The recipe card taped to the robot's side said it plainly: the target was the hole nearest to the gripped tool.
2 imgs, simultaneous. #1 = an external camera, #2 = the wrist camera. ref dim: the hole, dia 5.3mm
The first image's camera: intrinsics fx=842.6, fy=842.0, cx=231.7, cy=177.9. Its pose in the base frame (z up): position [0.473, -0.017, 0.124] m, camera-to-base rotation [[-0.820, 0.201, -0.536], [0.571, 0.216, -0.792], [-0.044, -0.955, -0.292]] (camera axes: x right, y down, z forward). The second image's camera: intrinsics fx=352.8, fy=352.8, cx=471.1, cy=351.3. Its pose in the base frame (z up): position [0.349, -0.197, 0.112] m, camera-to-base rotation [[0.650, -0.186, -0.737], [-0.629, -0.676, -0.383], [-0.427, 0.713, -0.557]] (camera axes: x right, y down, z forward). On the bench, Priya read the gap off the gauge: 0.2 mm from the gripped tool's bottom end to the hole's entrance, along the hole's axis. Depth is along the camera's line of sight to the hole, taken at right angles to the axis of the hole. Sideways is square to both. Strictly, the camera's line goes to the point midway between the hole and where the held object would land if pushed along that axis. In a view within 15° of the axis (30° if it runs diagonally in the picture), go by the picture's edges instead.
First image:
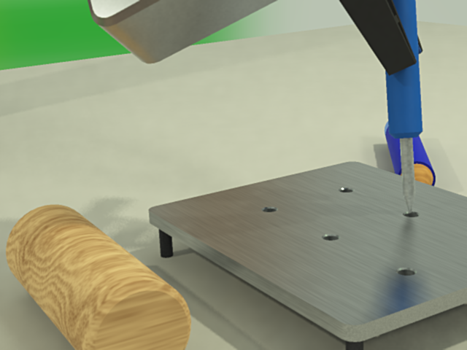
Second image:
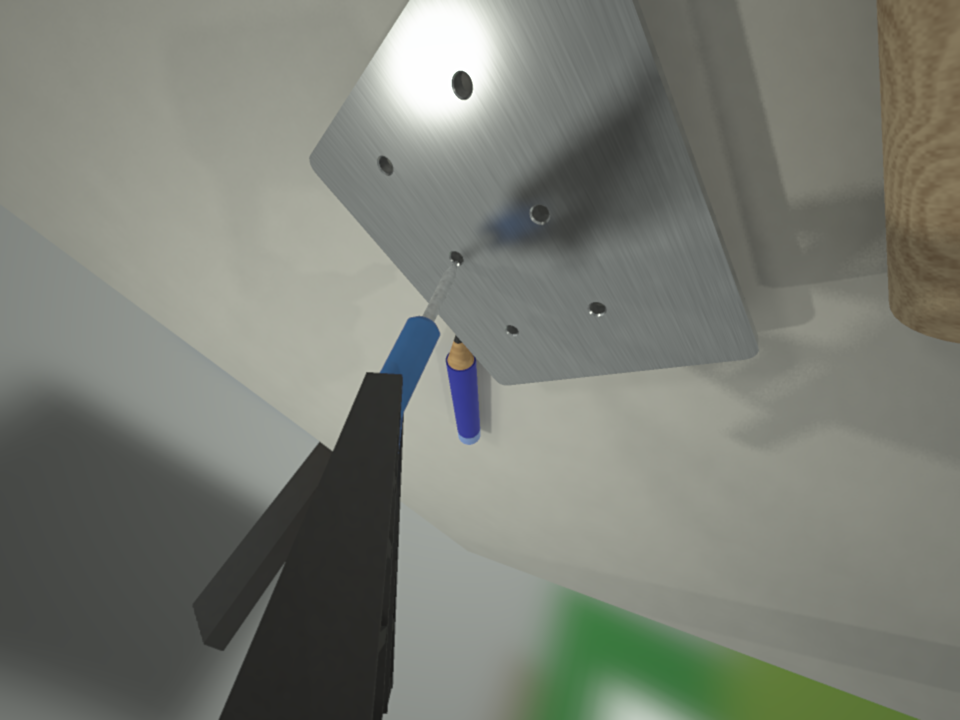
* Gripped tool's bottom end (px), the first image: (410, 212)
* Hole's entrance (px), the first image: (411, 214)
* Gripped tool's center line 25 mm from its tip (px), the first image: (406, 144)
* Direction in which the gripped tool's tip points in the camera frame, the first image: [0.07, 1.00, 0.07]
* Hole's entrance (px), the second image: (456, 258)
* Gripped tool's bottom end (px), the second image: (456, 261)
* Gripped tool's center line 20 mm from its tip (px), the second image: (435, 305)
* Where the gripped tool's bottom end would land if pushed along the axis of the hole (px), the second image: (457, 261)
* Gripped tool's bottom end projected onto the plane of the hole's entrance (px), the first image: (410, 213)
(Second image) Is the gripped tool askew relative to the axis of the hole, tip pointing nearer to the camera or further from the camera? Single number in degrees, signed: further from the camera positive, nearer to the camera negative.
-9
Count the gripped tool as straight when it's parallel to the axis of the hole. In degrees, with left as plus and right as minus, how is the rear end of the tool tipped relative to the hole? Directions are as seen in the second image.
-10°
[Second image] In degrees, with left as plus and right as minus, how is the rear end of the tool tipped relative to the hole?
-10°
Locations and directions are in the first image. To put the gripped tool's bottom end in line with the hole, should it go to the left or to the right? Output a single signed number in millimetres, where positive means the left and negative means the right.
-0.4
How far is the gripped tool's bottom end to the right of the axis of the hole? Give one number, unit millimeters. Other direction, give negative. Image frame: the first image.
-0.4
